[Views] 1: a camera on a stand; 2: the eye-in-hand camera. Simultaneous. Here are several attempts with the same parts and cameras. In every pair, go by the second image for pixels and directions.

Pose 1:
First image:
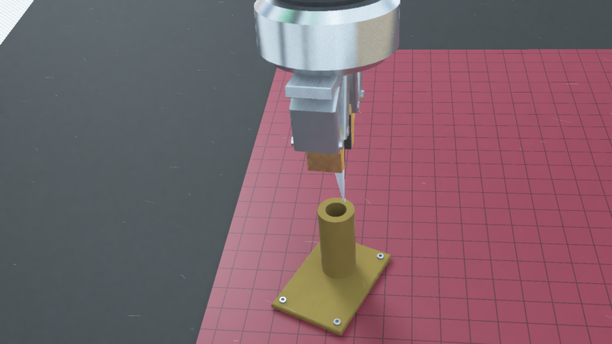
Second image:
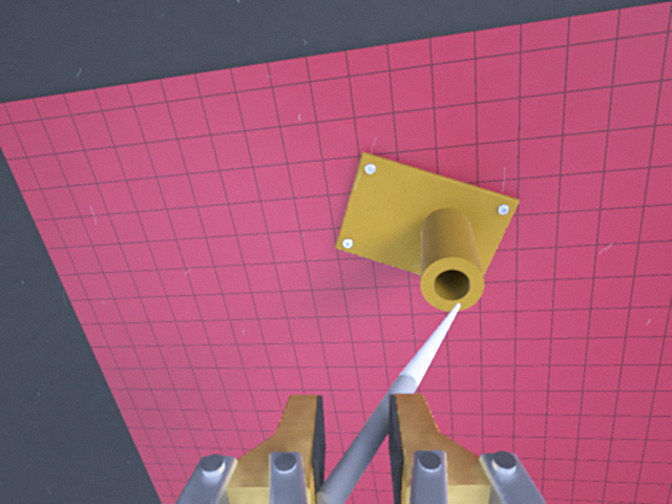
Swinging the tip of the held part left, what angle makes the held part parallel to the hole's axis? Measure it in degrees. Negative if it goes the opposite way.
22.4
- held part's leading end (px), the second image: (458, 304)
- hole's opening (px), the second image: (451, 285)
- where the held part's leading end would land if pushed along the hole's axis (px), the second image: (457, 297)

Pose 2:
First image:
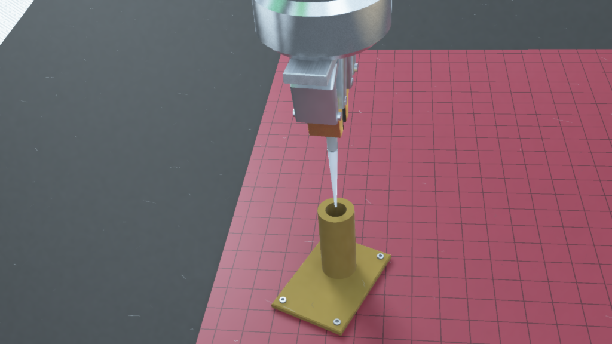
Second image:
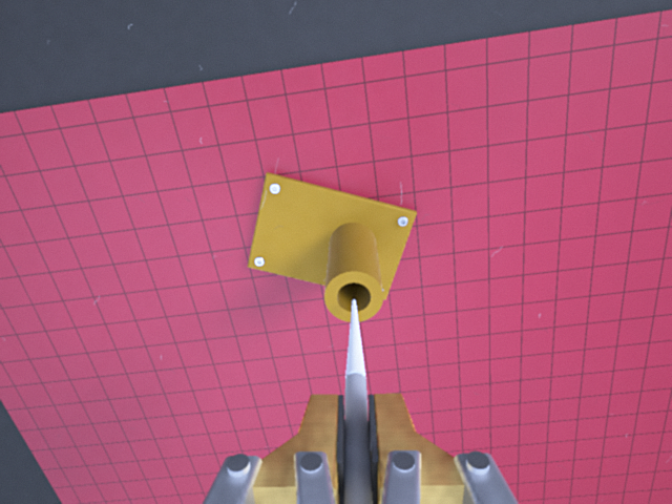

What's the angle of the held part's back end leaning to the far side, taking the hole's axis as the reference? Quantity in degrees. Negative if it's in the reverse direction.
0.0

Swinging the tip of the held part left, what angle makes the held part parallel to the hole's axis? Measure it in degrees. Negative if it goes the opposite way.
0.0
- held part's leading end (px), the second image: (354, 301)
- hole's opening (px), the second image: (353, 297)
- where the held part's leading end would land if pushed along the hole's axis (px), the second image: (353, 297)

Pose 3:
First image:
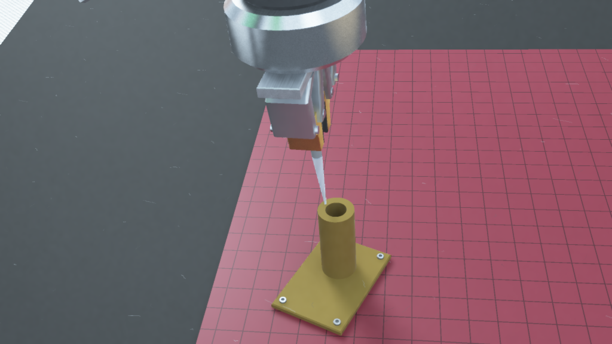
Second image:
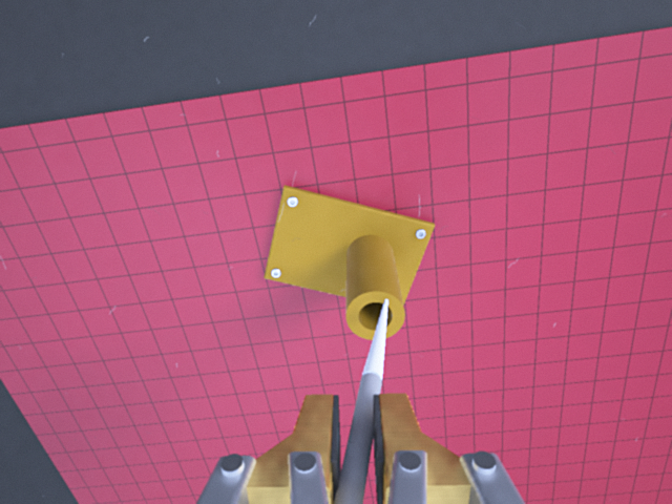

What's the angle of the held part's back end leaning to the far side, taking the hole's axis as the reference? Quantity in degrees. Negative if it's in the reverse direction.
-2.4

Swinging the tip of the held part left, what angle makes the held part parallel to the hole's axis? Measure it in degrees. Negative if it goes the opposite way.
9.7
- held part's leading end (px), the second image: (386, 300)
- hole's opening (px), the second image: (375, 316)
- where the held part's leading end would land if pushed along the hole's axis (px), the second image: (386, 300)
